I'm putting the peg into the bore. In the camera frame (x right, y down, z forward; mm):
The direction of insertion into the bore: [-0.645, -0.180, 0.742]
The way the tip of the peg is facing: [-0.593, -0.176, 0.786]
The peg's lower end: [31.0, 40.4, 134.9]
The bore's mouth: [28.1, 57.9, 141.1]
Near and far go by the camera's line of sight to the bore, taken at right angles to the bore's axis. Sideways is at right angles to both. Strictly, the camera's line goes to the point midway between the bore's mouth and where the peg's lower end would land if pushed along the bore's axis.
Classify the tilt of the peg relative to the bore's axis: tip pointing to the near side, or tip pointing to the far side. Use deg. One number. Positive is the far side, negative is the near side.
4

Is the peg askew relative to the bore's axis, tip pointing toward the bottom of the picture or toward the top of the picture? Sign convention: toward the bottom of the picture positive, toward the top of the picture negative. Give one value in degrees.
-2

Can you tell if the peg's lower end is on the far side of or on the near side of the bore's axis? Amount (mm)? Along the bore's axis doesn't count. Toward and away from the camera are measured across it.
10.6 mm to the near side

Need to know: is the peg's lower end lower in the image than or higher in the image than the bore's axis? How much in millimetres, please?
15.1 mm higher
